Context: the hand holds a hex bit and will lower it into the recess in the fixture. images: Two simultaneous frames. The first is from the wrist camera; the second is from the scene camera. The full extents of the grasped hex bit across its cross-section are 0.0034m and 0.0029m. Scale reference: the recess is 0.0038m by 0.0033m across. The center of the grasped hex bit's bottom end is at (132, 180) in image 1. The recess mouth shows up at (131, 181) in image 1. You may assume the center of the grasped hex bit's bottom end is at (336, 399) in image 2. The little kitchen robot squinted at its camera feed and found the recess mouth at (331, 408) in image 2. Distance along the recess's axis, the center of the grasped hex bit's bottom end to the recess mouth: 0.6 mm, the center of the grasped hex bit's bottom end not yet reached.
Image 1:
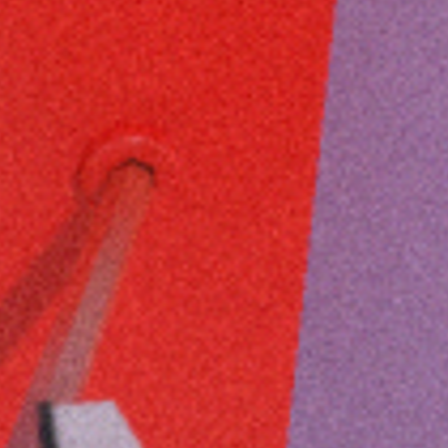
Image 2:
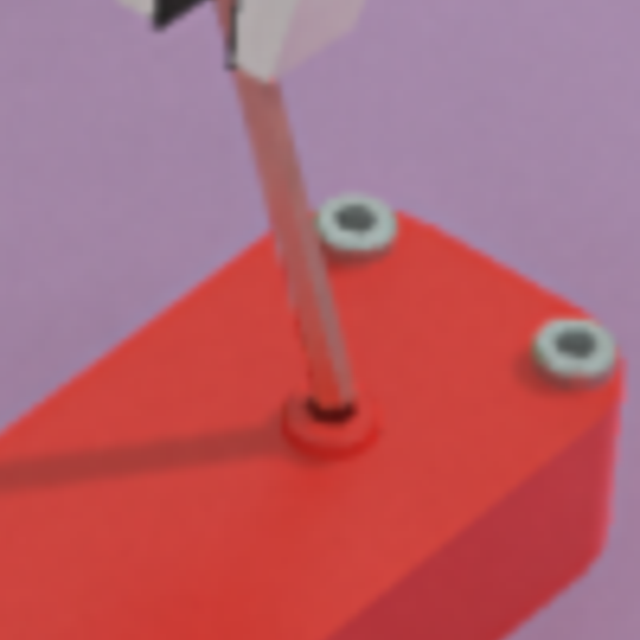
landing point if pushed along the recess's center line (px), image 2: (335, 405)
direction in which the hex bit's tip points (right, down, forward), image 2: [0.25, 0.86, 0.43]
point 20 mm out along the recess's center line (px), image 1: (175, 359)
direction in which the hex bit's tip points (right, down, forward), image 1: [0.25, -0.66, 0.70]
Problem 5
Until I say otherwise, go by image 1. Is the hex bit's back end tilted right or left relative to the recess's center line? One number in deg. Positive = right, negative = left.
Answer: -20
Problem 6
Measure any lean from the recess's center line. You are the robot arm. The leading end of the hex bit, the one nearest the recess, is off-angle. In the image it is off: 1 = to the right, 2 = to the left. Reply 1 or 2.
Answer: 1
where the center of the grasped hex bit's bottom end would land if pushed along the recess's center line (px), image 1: (131, 176)
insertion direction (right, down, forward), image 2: [0.01, 0.76, 0.65]
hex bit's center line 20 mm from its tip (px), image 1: (68, 356)
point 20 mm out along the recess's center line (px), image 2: (345, 210)
